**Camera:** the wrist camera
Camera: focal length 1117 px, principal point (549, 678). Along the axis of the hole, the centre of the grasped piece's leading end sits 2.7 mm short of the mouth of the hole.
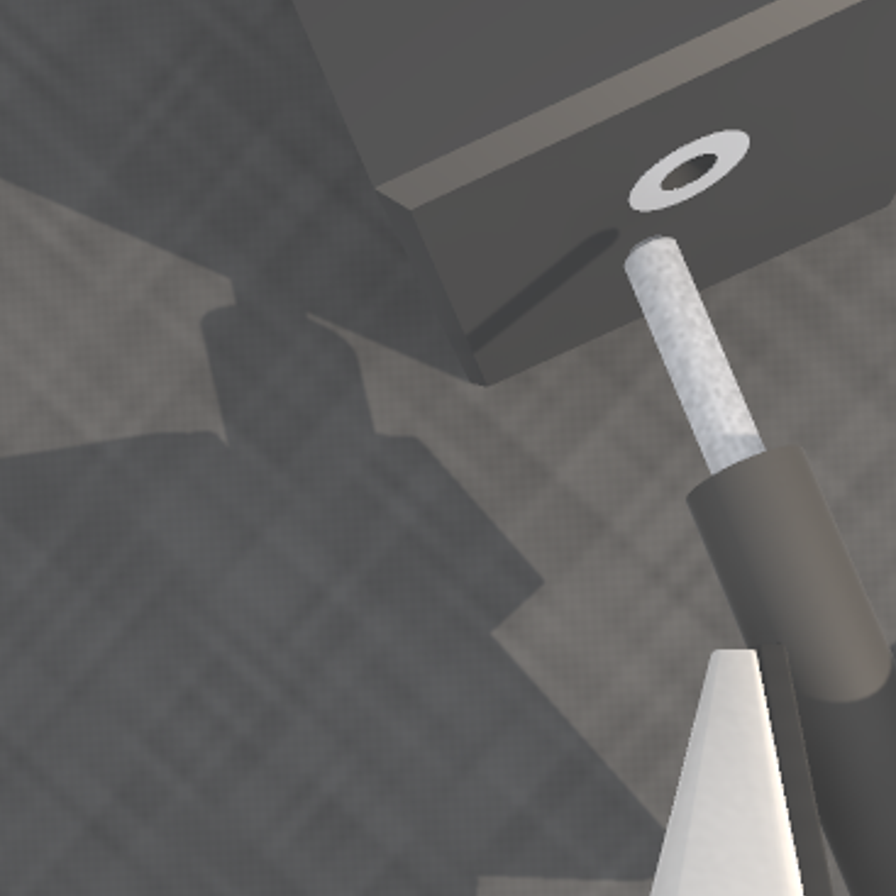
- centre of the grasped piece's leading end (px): (647, 248)
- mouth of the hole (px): (688, 172)
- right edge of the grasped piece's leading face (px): (665, 238)
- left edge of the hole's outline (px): (660, 187)
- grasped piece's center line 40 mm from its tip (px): (870, 773)
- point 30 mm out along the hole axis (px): (864, 572)
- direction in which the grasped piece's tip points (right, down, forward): [-0.36, -0.92, 0.13]
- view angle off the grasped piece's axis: 65 degrees
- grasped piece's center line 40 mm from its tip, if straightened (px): (873, 764)
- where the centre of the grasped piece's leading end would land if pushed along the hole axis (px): (632, 213)
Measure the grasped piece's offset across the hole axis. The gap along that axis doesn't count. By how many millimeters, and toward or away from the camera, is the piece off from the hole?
2 mm away from the camera.
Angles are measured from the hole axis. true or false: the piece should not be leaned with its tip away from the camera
true
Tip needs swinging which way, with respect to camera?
Toward the camera.
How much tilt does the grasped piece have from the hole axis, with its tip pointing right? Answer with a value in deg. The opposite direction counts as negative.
0
